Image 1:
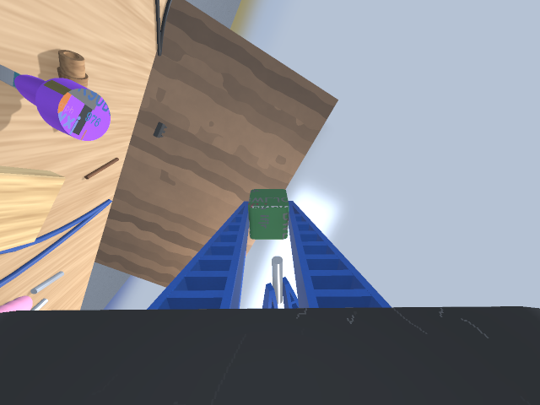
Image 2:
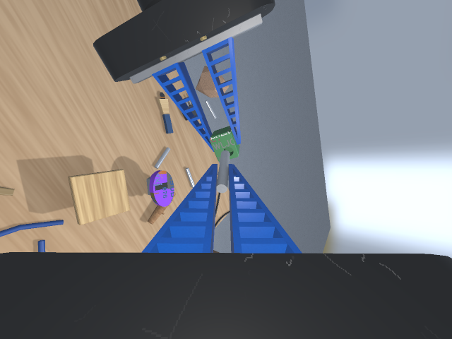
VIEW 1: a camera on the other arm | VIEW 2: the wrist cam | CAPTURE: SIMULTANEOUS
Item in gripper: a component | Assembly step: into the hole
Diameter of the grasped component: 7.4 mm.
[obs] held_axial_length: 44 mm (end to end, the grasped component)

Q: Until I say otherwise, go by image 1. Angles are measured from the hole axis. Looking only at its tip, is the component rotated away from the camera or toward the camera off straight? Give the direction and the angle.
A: Toward the camera, 7°

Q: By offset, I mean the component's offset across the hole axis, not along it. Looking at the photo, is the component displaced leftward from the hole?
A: No

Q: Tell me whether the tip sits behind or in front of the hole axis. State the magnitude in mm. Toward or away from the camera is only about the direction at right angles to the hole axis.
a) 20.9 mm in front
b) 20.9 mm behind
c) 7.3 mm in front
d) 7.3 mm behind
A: c

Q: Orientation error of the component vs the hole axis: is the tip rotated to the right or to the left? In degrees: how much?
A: left, 1°
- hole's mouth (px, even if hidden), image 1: x=272, y=223
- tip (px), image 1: x=277, y=259
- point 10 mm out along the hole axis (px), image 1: x=272, y=236
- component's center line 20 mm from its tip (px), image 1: x=277, y=279
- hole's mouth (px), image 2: x=228, y=151
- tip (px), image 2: x=225, y=154
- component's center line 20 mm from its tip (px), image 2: x=223, y=167
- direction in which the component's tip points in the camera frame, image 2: [0.06, -0.59, 0.81]
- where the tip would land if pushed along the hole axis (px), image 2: x=228, y=143
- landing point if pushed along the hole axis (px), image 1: x=277, y=229
